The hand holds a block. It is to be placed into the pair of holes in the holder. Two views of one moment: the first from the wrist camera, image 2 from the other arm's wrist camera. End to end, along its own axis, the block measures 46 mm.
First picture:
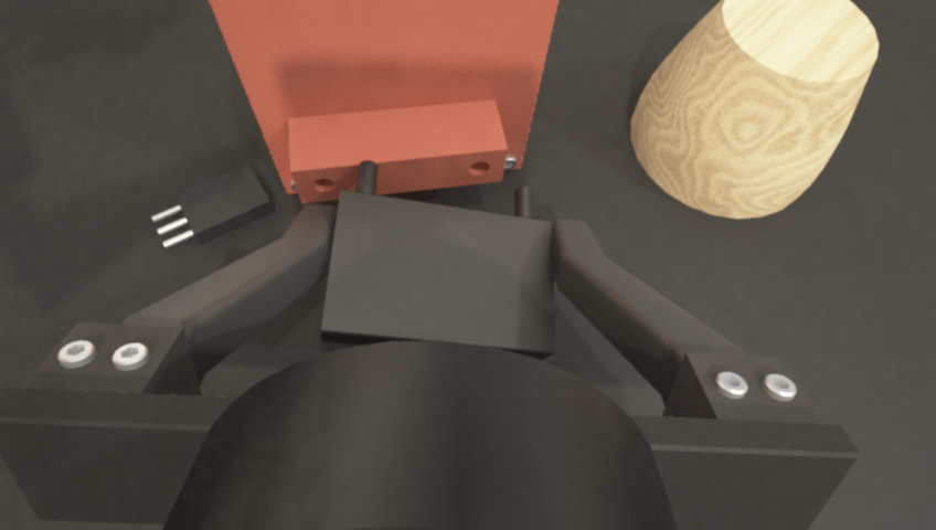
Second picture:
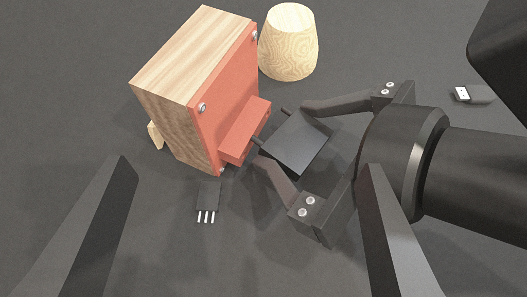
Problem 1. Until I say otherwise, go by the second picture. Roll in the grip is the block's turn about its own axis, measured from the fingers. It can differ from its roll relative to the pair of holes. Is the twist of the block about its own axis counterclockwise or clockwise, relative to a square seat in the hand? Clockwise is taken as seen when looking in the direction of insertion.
Clockwise

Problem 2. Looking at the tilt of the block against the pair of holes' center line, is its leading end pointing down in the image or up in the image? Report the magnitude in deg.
Up, 13°

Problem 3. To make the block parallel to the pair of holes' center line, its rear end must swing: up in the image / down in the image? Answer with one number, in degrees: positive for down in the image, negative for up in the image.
-13
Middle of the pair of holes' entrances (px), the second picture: [256, 133]

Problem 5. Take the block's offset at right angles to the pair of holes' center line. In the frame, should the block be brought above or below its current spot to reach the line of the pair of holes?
Below
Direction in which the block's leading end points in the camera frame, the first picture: [0.04, -0.93, 0.37]
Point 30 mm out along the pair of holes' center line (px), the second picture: [292, 148]
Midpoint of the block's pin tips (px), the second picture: [267, 121]
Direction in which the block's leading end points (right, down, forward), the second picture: [-0.80, -0.57, 0.20]
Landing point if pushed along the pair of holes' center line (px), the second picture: [262, 119]
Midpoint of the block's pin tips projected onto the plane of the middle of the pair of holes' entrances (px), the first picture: [446, 164]

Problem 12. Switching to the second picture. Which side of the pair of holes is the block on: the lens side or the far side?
the far side

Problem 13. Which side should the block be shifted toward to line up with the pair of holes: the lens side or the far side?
the lens side
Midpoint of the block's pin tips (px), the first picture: [448, 176]
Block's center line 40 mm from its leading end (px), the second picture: [310, 151]
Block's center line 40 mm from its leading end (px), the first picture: [440, 324]

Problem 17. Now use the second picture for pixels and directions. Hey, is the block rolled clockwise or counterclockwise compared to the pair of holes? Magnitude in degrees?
Clockwise, 11°
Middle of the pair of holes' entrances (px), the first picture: [403, 176]
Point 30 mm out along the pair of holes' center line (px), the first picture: [417, 276]

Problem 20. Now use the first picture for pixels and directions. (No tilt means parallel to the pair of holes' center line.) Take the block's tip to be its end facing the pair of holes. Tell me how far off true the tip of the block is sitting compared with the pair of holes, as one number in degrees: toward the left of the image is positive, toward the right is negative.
-12°
